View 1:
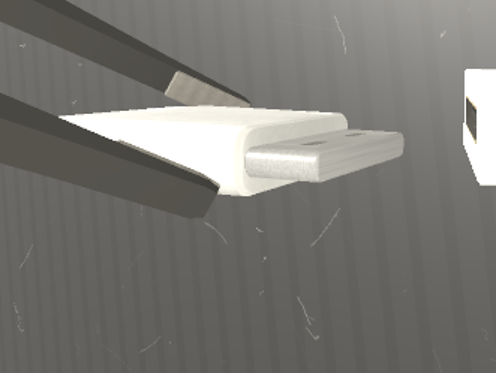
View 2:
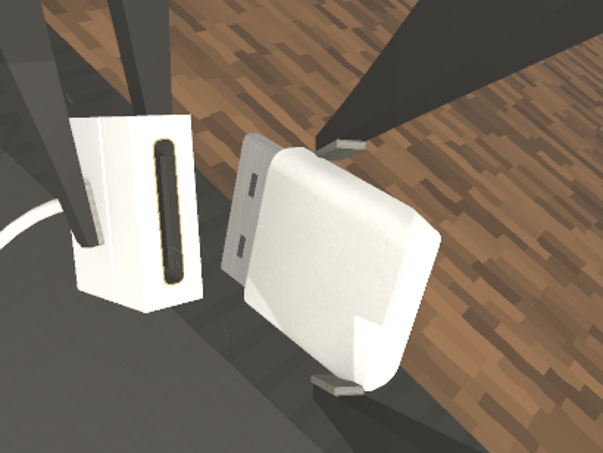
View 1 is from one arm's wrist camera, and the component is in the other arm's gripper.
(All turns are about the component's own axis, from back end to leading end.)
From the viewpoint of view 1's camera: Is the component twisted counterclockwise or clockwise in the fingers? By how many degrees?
clockwise, 12.8°

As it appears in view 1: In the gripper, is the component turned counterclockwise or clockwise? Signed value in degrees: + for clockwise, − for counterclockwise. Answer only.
12.8

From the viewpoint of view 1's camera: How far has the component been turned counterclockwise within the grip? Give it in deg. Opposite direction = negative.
-12.8

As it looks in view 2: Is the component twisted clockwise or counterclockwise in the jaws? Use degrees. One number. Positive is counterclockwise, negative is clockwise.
12.8
